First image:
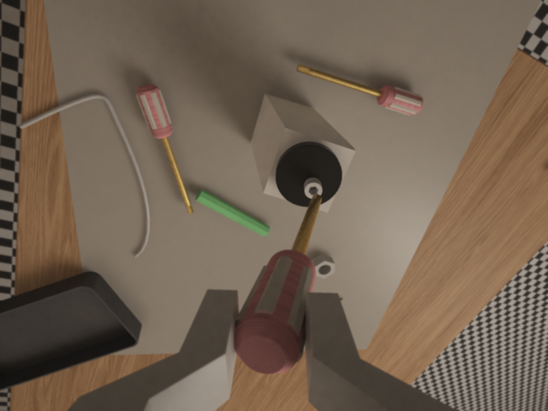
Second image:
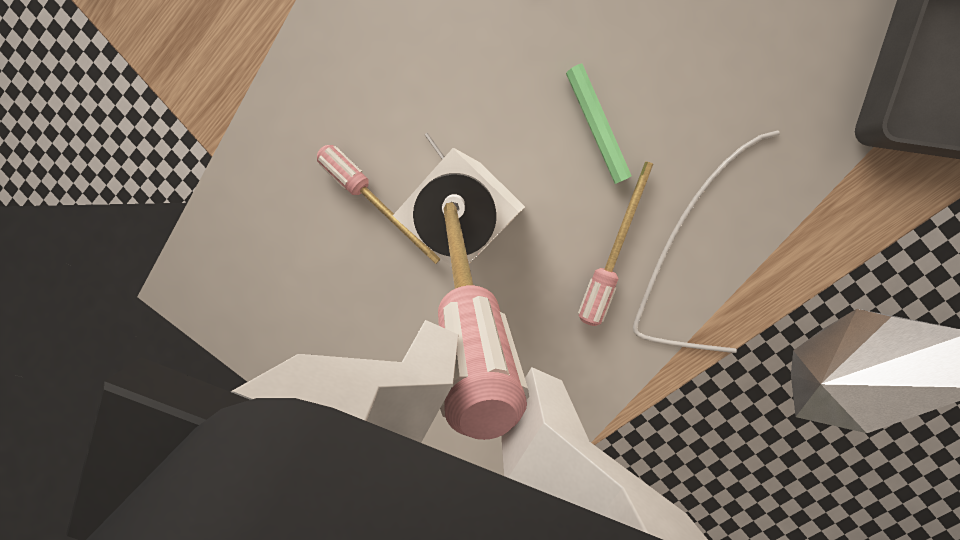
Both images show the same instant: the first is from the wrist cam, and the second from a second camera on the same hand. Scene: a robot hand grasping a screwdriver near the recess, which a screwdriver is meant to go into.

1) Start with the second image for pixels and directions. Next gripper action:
Tilt the screwdriver's rear end 7° left and 12° up in the image, pivoting on its leading end. Roll it 17° clockwise, as seen from its rear end. Move the screwdriver 1.1 mm right and 1.5 mm down in the image. Then slide it straight in.
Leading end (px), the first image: (317, 198)
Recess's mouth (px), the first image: (313, 190)
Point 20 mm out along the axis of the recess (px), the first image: (316, 205)
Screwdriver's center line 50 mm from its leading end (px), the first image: (305, 231)
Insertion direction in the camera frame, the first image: [0.03, -0.46, 0.89]
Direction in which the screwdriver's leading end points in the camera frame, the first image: [0.23, -0.34, 0.91]
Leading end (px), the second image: (449, 207)
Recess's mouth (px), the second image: (453, 207)
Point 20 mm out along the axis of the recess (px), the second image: (450, 215)
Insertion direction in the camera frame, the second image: [0.00, -0.31, 0.95]
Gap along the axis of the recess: 8.8 mm
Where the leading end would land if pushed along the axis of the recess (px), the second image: (451, 204)
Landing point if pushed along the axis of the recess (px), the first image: (315, 192)
